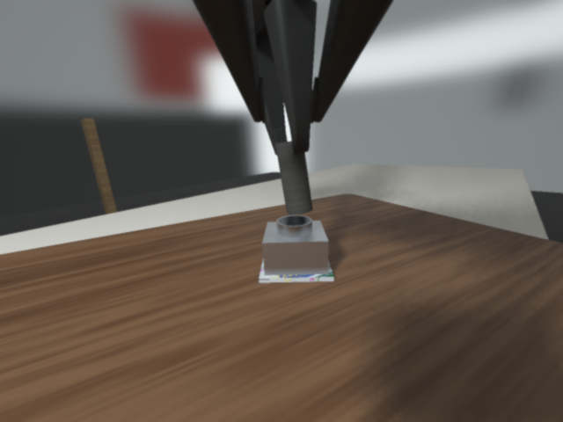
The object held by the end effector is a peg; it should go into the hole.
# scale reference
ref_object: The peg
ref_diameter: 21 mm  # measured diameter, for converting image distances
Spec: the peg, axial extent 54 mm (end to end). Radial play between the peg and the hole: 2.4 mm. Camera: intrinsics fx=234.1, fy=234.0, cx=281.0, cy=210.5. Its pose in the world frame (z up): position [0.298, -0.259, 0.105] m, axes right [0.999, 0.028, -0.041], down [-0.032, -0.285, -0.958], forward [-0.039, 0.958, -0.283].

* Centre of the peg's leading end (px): [299, 210]
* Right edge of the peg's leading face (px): [312, 208]
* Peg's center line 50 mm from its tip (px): [289, 146]
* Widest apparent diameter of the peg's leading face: 26 px
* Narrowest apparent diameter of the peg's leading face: 7 px
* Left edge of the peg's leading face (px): [286, 212]
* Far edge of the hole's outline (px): [294, 215]
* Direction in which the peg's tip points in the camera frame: [0.17, 0.95, 0.27]
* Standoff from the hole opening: 10.7 mm
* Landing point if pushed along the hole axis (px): [299, 223]
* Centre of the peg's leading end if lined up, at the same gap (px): [294, 208]
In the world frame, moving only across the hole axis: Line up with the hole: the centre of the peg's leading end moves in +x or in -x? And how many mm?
-x, 4.3 mm
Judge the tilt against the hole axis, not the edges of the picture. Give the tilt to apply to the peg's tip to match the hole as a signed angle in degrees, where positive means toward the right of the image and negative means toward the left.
-7°
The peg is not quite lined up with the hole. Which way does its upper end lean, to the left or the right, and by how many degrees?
To the left, 7°
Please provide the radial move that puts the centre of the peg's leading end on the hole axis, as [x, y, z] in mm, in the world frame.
[-4.3, 7.2, 0.0]
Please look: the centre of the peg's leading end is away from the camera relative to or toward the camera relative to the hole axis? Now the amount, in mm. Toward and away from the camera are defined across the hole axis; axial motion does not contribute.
Can't tell exactly from this view: probably between 15.0 mm toward and 4.0 mm toward. A closer look or another angle would help.
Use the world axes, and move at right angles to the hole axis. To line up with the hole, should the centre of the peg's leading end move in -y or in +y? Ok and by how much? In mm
Unclear from this view: somewhere between 2.0 mm +y and 14.0 mm +y. A closer look or another angle would help.
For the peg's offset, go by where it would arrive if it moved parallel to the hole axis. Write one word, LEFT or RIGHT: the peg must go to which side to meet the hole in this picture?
LEFT
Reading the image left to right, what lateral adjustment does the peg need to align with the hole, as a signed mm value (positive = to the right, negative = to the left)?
-4.5 mm
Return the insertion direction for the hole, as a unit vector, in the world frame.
[0.00, 0.00, -1.00]
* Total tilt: 7°
